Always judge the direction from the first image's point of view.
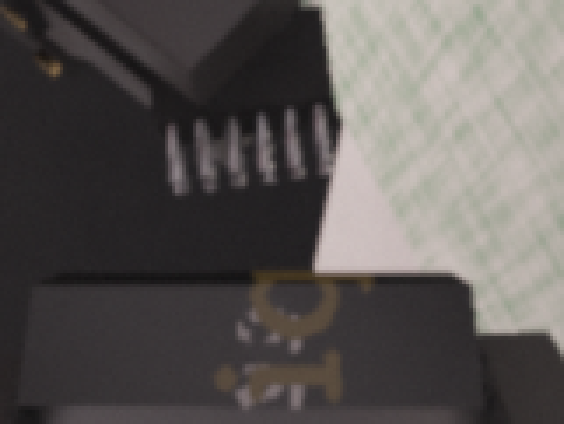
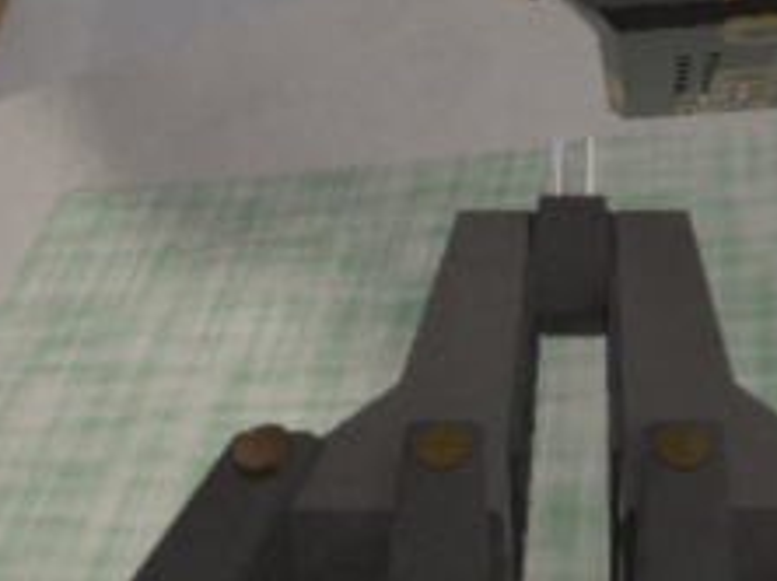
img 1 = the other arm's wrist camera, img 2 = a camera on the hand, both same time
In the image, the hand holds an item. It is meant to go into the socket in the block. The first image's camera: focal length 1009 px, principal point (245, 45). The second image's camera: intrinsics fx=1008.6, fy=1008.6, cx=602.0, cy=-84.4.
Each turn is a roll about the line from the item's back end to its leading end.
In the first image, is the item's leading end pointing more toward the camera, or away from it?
toward
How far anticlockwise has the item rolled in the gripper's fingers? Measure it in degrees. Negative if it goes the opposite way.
0.0
